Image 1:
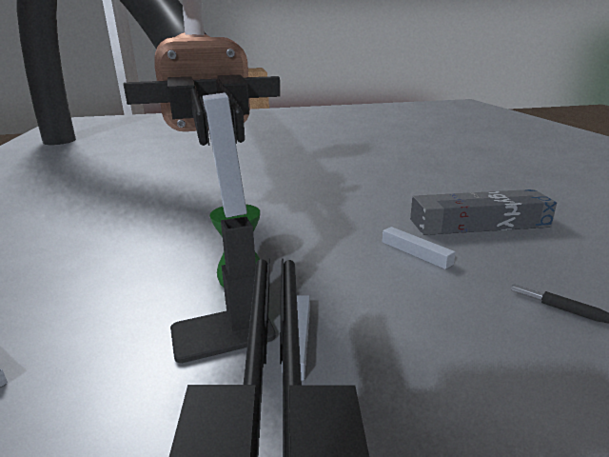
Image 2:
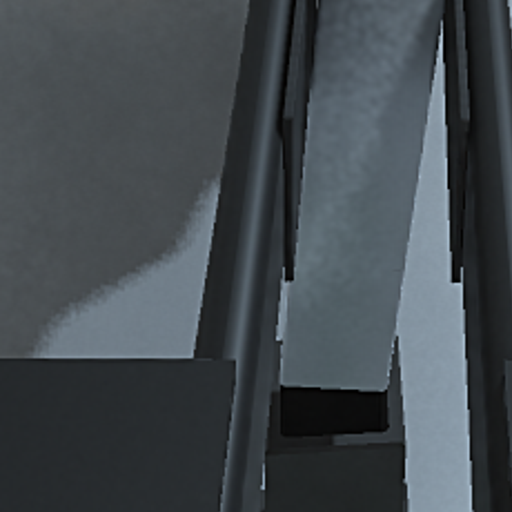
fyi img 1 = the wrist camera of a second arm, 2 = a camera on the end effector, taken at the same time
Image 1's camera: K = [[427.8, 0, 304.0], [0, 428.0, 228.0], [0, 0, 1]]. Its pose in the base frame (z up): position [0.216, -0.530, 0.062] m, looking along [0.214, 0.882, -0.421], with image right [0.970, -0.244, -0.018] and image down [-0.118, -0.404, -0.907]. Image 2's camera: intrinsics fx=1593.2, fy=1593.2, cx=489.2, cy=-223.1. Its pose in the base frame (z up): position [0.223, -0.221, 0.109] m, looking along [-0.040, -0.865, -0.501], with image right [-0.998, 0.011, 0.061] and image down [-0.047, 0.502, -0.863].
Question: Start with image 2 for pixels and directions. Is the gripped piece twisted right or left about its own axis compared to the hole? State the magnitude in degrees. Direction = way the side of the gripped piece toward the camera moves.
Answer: 4 degrees left
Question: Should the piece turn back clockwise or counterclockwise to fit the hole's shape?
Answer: counterclockwise
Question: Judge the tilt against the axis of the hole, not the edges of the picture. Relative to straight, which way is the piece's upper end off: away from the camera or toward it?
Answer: Its upper end is off away from the camera.
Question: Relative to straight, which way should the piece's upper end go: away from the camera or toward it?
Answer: Its upper end should go toward the camera.
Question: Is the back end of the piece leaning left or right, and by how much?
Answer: Right, 4°
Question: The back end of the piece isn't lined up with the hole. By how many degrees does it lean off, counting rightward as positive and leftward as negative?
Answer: +4°
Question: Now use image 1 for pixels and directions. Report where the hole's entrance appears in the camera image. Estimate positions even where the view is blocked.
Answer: (236, 222)
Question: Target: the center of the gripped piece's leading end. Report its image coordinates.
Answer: (235, 211)
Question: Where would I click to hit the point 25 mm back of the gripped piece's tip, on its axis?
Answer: (227, 164)
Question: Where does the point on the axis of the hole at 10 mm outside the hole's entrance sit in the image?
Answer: (234, 204)
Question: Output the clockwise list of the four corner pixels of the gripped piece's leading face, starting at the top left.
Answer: (223, 209), (244, 205), (247, 214), (226, 218)
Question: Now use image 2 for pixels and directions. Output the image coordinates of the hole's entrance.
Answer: (333, 389)
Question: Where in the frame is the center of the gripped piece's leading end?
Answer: (335, 348)
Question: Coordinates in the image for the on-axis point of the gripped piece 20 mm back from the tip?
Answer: (354, 196)
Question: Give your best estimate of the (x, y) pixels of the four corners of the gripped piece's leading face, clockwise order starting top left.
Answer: (285, 304), (388, 311), (387, 394), (278, 388)
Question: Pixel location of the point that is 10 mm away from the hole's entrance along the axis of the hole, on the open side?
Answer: (335, 321)
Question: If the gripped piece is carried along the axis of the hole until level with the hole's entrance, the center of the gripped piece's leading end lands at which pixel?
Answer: (334, 389)
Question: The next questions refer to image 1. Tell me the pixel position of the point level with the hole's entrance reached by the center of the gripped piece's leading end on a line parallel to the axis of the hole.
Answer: (236, 222)
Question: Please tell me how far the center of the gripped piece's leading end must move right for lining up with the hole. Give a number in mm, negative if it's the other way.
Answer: 0
